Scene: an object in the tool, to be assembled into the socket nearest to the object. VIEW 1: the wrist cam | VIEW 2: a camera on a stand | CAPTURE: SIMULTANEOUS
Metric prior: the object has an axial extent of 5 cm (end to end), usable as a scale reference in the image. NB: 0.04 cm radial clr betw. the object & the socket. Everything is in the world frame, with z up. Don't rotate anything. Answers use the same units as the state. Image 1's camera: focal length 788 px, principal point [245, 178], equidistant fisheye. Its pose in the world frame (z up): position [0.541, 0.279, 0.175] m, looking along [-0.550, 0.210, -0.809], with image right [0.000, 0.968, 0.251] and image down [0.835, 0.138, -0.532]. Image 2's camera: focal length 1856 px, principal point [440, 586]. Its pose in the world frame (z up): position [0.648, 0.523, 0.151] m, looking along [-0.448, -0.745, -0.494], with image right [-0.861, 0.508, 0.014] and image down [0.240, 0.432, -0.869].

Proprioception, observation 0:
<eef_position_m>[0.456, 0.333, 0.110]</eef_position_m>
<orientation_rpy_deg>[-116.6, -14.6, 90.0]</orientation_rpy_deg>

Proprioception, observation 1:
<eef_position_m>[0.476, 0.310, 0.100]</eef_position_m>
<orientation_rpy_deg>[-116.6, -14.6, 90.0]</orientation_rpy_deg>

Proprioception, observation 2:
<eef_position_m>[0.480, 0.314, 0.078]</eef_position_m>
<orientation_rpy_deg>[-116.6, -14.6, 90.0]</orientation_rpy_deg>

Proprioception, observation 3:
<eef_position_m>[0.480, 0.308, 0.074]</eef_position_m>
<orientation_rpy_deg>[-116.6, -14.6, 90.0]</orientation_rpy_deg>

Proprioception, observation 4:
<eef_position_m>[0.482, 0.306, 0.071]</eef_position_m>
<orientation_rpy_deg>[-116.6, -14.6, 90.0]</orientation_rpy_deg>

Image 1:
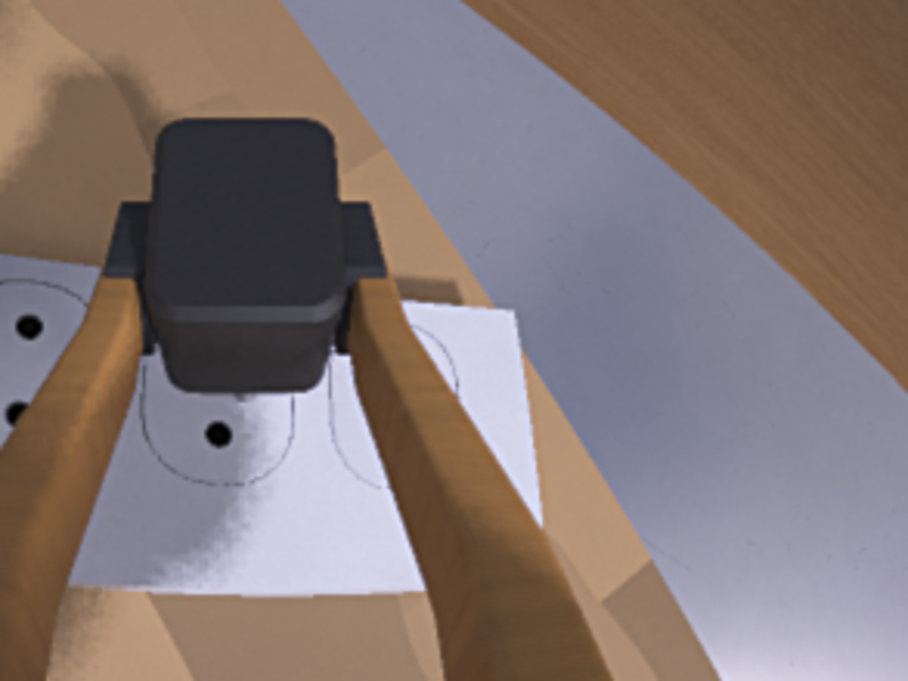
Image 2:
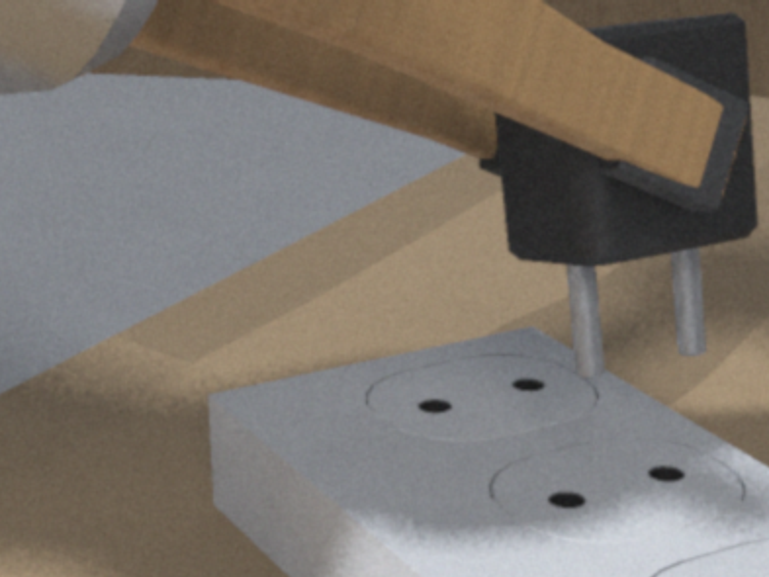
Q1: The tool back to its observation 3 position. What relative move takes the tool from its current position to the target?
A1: [-0.002, 0.002, 0.003]
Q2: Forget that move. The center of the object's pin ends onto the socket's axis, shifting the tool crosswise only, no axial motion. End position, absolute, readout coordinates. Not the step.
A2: [0.485, 0.306, 0.071]
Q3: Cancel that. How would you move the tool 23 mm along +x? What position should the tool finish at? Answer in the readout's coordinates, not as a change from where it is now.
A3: [0.505, 0.306, 0.071]
